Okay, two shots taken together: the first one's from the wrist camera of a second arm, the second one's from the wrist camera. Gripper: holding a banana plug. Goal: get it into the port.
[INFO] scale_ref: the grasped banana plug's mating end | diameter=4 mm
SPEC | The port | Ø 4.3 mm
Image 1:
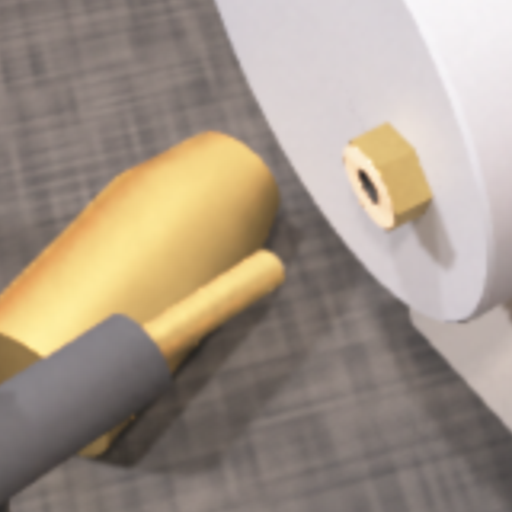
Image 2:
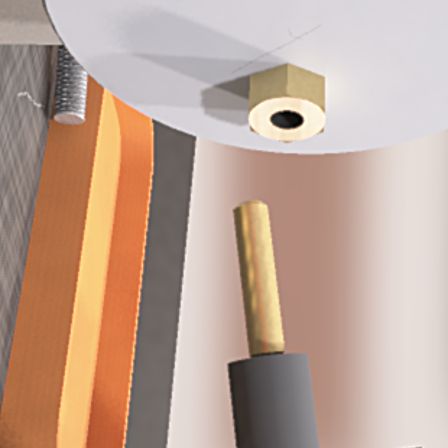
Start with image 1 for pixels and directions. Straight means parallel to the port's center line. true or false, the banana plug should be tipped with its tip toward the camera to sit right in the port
true
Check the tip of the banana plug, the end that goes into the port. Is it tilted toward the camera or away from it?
Away from it
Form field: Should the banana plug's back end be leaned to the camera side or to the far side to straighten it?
The back end should be leaned 16° to the far side.
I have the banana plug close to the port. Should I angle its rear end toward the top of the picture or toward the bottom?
Top
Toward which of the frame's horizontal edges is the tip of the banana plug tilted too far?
Toward the top edge
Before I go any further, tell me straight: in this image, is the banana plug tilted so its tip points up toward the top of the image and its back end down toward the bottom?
Yes
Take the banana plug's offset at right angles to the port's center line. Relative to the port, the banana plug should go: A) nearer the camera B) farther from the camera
A
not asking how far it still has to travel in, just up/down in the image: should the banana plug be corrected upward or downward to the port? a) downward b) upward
b
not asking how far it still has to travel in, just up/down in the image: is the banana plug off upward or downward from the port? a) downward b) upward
a
